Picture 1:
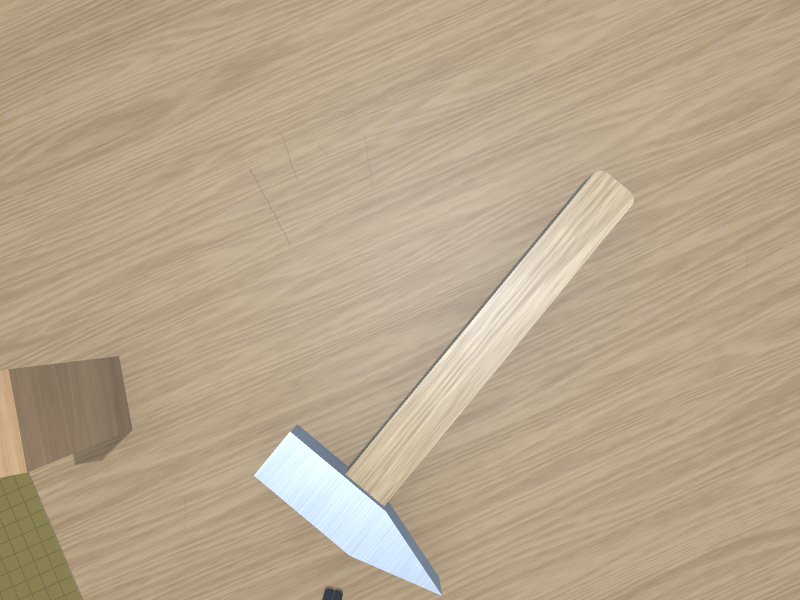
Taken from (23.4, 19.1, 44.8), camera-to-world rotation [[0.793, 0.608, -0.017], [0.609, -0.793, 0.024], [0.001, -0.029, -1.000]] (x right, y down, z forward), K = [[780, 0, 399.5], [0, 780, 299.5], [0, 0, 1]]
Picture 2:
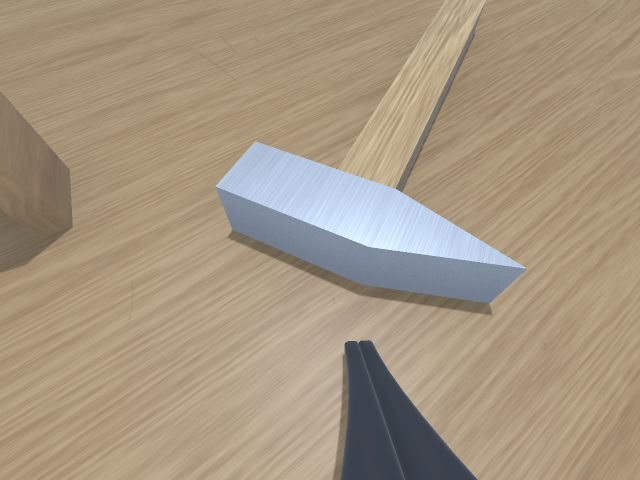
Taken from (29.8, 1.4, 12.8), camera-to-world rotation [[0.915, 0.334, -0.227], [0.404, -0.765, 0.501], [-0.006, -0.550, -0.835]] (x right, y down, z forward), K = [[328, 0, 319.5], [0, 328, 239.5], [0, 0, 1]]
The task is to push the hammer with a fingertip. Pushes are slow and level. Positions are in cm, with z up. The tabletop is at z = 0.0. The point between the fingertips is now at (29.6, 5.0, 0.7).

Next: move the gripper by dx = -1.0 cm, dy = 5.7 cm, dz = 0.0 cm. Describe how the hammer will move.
It slides, and turns counterclockwise by about 20° (seen from above).
